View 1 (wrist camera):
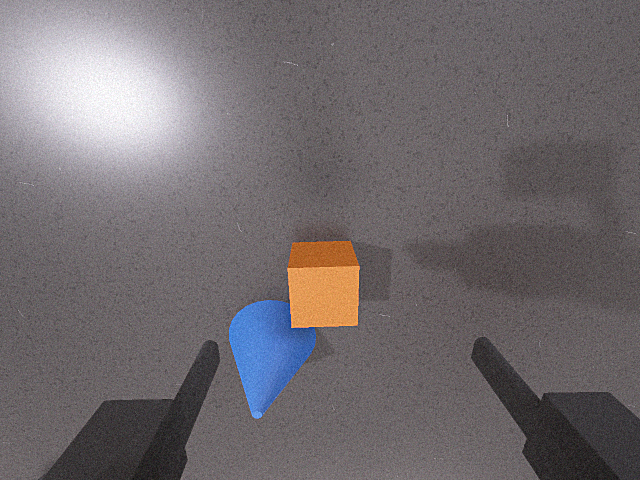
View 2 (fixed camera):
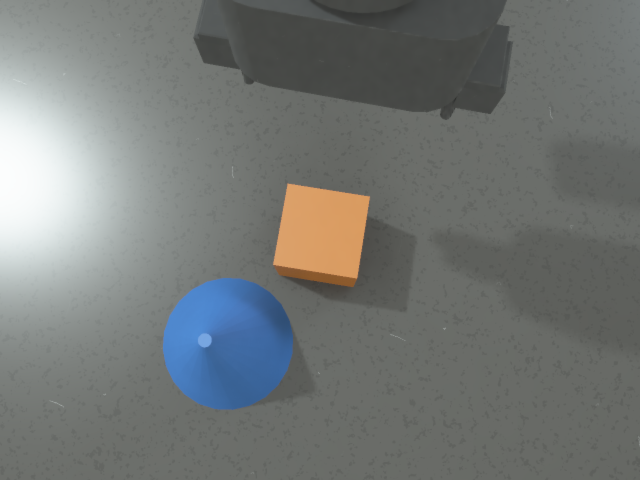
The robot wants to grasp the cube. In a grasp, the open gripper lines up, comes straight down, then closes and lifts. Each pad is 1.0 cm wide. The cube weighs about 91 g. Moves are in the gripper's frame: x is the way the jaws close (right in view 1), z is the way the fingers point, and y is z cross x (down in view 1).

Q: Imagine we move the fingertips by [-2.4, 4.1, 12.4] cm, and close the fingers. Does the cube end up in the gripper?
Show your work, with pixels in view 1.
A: Open fingertips: [245, 279] and [347, 278]
Their height above the table: 1.9 cm
Way in: a finger hits the cube at [354, 303].
Answer: No.

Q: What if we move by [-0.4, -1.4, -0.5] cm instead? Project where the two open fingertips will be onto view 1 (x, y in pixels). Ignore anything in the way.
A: [194, 323] and [477, 320]
